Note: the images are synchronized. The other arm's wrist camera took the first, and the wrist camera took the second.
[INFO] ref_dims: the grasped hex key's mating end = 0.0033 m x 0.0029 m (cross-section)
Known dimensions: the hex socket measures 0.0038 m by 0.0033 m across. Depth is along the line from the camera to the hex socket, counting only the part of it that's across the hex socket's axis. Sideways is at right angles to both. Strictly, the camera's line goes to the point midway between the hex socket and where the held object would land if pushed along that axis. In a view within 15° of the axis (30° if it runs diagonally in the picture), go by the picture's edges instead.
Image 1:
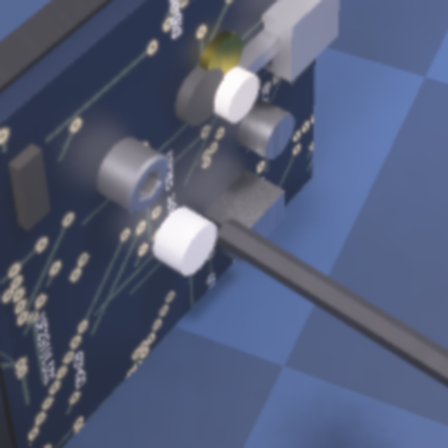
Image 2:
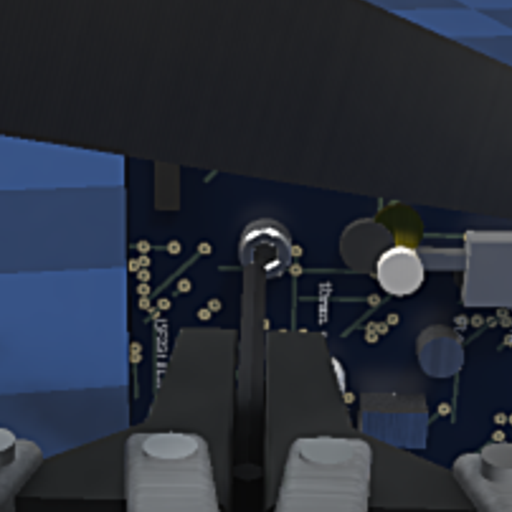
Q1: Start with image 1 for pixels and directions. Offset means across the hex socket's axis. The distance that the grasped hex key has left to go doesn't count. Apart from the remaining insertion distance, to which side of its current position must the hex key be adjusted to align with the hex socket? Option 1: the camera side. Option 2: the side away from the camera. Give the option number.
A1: 2

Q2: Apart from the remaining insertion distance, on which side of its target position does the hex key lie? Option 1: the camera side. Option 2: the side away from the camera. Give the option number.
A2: 1
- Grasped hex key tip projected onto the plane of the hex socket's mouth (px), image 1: [141, 181]
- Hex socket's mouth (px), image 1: [150, 185]
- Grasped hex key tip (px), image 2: [254, 271]

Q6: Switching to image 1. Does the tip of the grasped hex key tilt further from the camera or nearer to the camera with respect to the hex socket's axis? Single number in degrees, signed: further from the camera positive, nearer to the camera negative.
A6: -1.5

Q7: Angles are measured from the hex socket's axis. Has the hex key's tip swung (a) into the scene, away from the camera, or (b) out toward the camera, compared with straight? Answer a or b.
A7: b
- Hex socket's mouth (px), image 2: [265, 255]
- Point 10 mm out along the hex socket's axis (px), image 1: [218, 225]
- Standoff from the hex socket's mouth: 11.9 mm
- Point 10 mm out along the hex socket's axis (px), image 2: [265, 281]
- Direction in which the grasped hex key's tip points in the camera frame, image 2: [0.00, -0.45, 0.89]
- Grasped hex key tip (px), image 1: [223, 229]
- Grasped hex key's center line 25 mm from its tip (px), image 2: [251, 355]
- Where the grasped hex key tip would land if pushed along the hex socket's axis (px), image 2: [255, 241]
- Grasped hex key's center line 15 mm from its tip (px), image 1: [333, 297]
